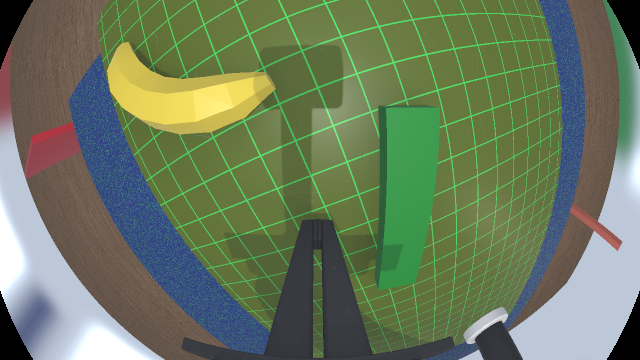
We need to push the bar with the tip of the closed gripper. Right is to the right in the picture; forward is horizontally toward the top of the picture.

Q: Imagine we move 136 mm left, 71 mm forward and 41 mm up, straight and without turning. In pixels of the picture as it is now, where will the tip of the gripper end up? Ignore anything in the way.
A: (82, 142)

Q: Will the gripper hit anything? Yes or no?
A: No

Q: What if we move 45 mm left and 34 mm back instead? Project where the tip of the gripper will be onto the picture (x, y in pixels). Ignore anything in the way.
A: (256, 260)

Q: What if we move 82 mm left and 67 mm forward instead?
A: (180, 123)

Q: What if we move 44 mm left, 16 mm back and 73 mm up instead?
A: (220, 337)

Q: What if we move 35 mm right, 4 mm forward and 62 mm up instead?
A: (403, 296)
